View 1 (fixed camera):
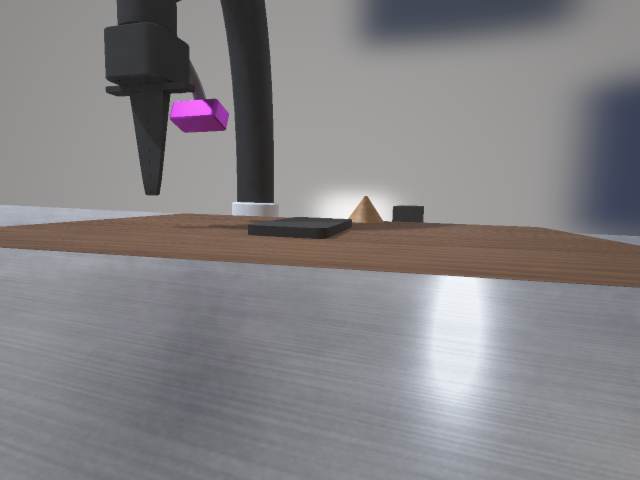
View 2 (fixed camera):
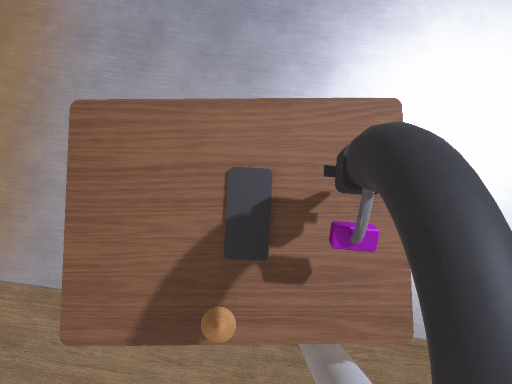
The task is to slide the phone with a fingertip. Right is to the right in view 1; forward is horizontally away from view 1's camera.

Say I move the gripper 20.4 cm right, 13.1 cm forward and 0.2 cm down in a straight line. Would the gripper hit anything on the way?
No
